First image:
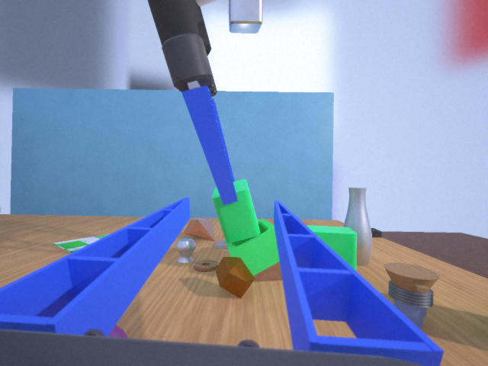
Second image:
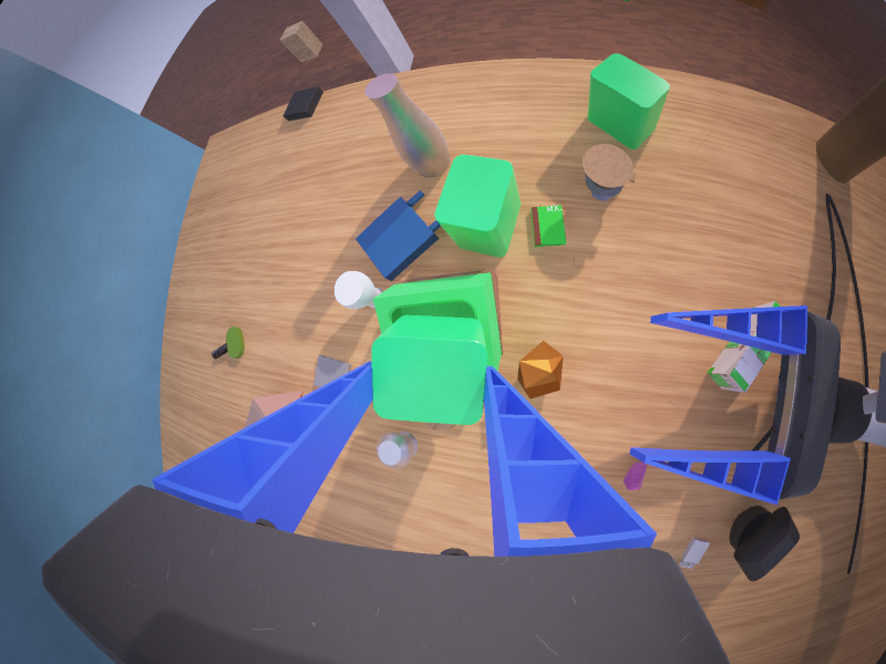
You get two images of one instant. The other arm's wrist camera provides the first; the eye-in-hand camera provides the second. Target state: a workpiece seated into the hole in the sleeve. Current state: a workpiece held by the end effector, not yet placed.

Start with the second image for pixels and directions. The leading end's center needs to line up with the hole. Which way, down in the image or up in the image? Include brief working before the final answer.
Leading end at (438,350), hole at (434,338)
Gap along the axis ≈ 7.8 mm
Pushed straight in, it lands at (441,344)
Its miss has a component of 5.9 px down in the image
Scale that way ≈ 1.43 px/mm
Offset = 5.9 / 1.43 = 4.1 mm
=> up
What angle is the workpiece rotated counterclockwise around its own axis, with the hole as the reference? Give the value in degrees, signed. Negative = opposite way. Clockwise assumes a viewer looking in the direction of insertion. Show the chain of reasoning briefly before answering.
Across its leading end, its midline runs from (396,347) to (481,352)
Matched to the hole, that would run from (396,355) to (480,344)
So it's rolled about 11° clockwise
=> -11
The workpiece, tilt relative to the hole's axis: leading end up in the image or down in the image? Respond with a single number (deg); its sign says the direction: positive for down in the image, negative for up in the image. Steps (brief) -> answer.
Leading end at (438,350)
50 mm back along its center line: (429,377)
If it were straight, that would be at (412,391)
The difference has a component of 15.1 px up in the image
At about 1.75 px/mm, that's 15.1 / 1.75 = 8.6 mm
Its back end leans asin(8.6 / 50) = 10° that way, so its leading end points down in the image
=> 10
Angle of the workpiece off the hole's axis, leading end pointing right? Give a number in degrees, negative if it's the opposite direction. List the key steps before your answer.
Leading end at (438,350)
50 mm back along its center line: (429,377)
If it were straight, that would be at (412,391)
The difference has a component of 16.5 px right
At about 1.97 px/mm, that's 16.5 / 1.97 = 8.4 mm
Its back end leans asin(8.4 / 50) = 10° that way, so its leading end points left
=> -10
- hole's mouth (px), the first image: (247,233)
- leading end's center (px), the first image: (242,229)
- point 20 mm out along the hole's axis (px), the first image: (241,219)
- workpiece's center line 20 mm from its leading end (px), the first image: (238,215)
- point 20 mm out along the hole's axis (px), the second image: (425,351)
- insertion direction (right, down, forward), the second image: [0.23, -0.39, 0.89]
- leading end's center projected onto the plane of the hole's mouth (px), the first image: (245,235)
